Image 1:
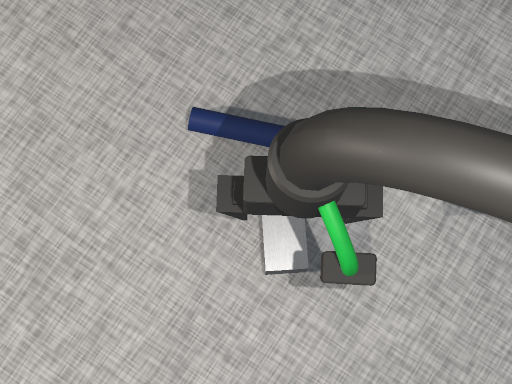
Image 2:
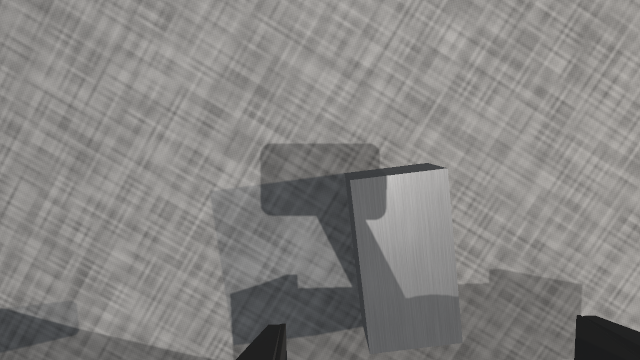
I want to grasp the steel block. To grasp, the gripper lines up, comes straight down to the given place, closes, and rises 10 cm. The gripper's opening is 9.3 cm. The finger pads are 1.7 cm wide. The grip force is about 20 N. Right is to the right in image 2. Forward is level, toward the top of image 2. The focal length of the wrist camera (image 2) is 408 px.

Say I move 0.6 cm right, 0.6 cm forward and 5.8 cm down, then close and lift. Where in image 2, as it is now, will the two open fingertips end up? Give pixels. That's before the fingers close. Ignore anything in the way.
(307, 269) and (507, 263)

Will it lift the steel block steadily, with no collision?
No.
